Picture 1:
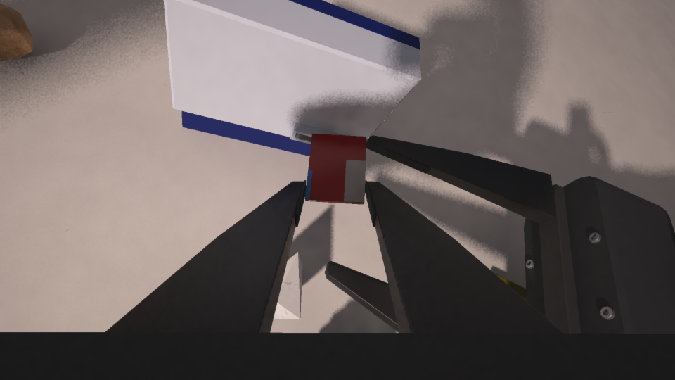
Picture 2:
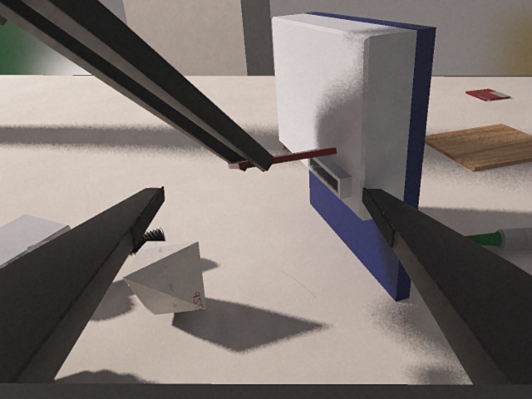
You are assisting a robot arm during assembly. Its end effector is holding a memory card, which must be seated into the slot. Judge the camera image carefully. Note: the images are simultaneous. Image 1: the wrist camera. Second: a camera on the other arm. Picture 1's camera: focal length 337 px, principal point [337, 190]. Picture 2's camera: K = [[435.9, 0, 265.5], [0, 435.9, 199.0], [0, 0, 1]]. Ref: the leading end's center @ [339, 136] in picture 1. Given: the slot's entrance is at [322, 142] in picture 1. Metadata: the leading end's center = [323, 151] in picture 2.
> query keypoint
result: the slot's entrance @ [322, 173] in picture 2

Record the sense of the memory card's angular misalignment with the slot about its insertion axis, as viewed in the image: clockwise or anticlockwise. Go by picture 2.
anticlockwise
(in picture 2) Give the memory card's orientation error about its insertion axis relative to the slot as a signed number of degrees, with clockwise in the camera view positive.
-21°
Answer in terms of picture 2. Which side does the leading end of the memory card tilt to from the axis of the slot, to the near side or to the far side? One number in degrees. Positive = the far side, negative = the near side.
-1
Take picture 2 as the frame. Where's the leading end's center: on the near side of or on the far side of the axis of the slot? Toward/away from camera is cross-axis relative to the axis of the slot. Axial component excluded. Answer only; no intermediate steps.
Near side
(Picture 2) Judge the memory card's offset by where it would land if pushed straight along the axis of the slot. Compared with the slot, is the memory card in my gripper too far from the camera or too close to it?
It's too close to the camera.
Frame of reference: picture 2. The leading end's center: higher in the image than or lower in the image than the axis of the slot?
Higher
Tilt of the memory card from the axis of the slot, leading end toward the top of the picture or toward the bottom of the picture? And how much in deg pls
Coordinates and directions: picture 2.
Down, 1 degree
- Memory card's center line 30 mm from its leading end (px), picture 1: [334, 197]
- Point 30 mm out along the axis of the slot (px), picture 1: [318, 201]
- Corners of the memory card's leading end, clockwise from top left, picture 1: [312, 133], [366, 136], [366, 138], [312, 135]
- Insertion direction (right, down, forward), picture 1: [0.04, -0.91, 0.41]
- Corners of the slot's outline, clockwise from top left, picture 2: [309, 156], [337, 181], [337, 192], [309, 165]
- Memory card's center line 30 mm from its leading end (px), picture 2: [239, 165]
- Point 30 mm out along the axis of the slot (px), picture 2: [243, 188]
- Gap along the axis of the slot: 1 mm
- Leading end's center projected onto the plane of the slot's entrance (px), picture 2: [327, 151]
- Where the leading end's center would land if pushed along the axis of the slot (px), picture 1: [339, 133]
